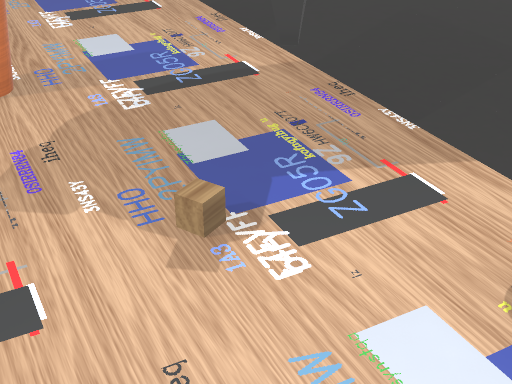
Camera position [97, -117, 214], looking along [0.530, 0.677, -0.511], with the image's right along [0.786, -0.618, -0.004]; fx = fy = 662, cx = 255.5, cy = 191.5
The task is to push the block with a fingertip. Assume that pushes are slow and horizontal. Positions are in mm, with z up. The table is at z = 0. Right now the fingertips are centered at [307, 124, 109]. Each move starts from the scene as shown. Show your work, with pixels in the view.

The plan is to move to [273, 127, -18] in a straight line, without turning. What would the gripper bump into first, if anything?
Path of the gripper's tip: [289, 44] to [236, 270]
Height above the table: 109 mm to -18 mm
After 113 mm, a finger hits the table at [236, 242].
Answer: The table

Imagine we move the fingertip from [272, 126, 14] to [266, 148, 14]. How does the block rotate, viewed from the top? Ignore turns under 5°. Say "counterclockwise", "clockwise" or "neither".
Center of mass: [200, 207]
Path: [234, 226] to [202, 213]
Looking along the push, its line passes 7 mm left of the center of mass.
Pushing on the left turns it clockwise.
Answer: clockwise
